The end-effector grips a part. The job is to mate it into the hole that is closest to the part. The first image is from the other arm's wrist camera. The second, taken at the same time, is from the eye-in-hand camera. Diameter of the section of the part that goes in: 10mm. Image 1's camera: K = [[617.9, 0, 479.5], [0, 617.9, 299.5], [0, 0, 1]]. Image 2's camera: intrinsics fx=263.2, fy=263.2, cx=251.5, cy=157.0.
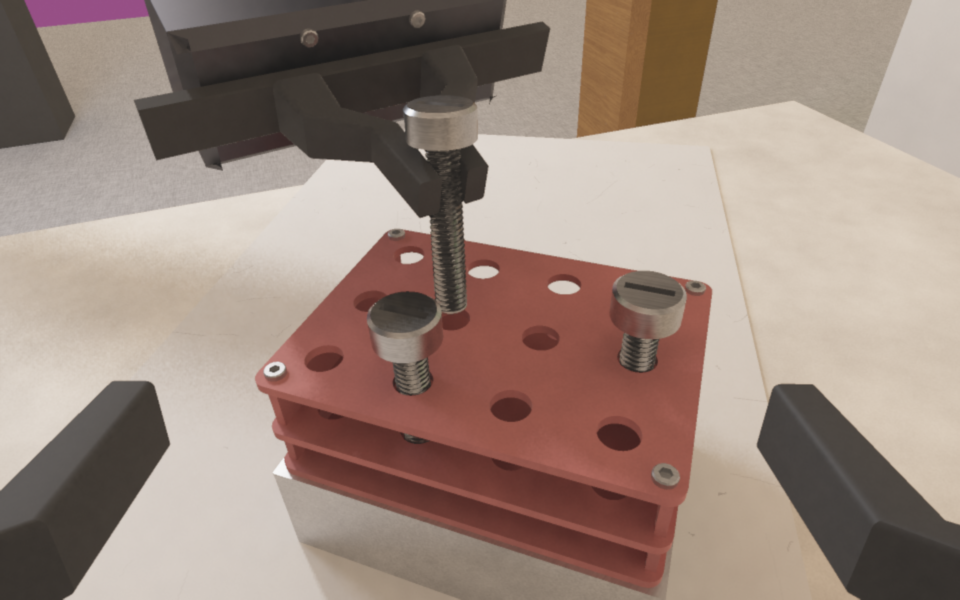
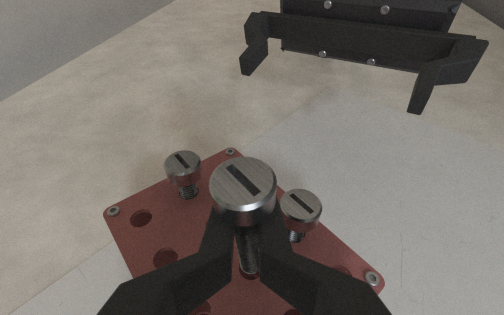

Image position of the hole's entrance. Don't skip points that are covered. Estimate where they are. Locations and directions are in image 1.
(452, 318)
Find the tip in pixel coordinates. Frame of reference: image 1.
(451, 306)
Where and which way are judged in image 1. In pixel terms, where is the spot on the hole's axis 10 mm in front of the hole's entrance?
(450, 293)
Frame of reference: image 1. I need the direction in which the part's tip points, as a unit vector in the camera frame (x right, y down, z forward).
[0.02, 0.84, 0.53]
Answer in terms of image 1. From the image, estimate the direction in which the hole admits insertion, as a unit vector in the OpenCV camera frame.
[0.03, 0.79, 0.61]
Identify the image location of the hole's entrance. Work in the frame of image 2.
(251, 267)
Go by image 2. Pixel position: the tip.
(250, 263)
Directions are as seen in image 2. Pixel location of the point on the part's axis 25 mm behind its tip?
(248, 238)
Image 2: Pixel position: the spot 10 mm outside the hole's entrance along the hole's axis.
(251, 257)
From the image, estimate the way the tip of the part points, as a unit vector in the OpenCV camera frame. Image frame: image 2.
[0.03, 0.67, 0.74]
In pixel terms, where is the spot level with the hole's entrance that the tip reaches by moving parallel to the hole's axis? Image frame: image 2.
(250, 267)
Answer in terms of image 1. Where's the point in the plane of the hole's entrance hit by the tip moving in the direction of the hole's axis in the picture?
(452, 318)
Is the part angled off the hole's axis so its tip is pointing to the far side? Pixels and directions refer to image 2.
Yes
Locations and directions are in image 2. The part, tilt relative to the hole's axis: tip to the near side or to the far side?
Far side
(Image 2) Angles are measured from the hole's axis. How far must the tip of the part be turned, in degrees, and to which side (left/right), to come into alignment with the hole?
3 degrees, left
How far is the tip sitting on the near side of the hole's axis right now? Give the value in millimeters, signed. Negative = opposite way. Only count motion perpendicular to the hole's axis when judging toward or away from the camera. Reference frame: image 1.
0
